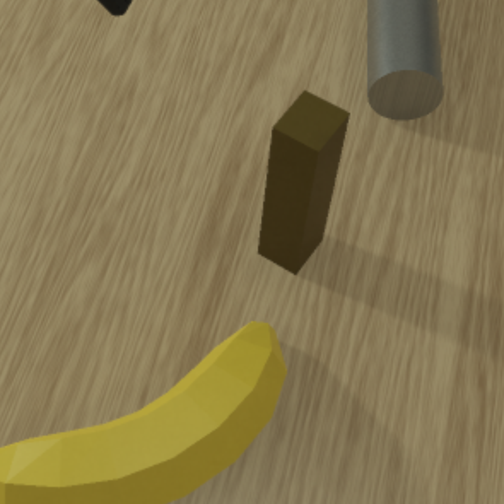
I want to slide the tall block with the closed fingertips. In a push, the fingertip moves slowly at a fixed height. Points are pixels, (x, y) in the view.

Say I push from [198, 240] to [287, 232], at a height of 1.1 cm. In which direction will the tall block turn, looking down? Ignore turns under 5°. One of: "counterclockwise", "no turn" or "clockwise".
counterclockwise
